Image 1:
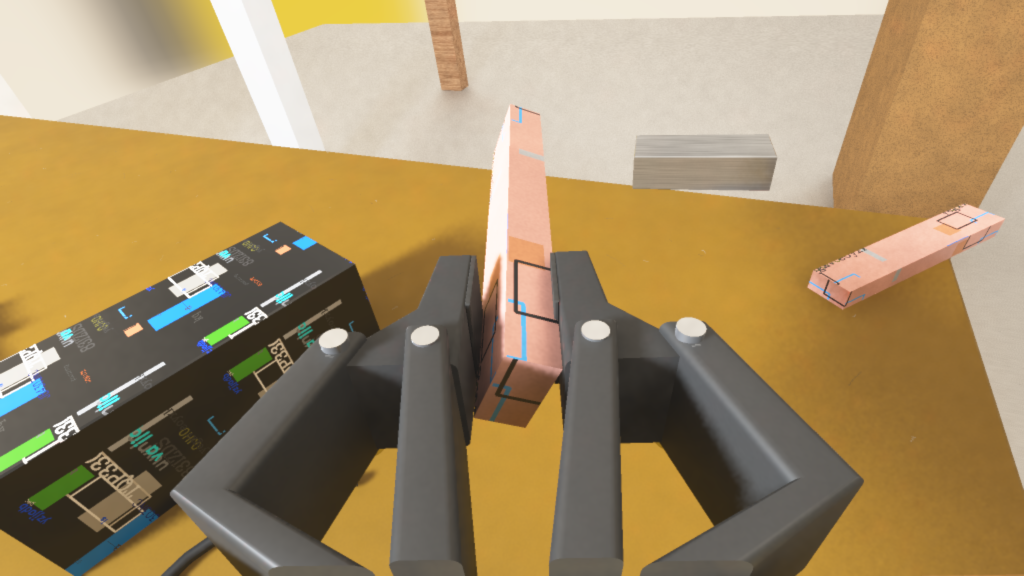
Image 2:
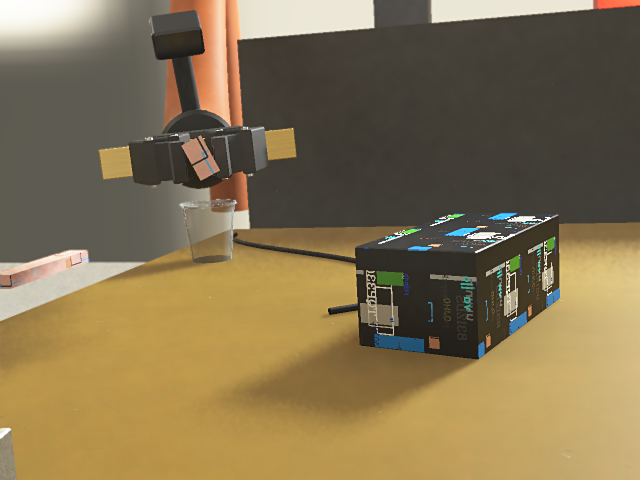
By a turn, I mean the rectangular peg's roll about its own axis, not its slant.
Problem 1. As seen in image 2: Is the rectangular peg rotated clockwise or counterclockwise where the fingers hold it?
counterclockwise

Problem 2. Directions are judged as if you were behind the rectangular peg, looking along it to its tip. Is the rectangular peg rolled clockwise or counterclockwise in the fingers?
clockwise

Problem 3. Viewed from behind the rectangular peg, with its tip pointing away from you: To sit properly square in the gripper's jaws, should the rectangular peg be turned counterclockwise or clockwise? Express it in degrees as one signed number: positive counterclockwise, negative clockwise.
+22
